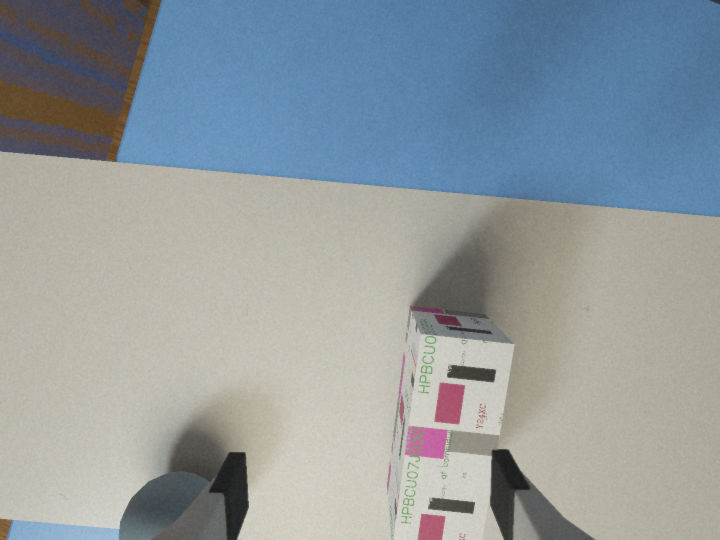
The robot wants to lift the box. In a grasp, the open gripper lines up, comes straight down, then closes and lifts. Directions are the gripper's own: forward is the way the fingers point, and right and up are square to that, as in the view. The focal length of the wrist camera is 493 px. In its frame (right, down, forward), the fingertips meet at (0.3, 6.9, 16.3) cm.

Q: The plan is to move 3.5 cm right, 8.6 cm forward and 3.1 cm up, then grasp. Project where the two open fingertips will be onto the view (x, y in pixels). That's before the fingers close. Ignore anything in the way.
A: (355, 319) and (518, 317)

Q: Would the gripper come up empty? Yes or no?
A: No
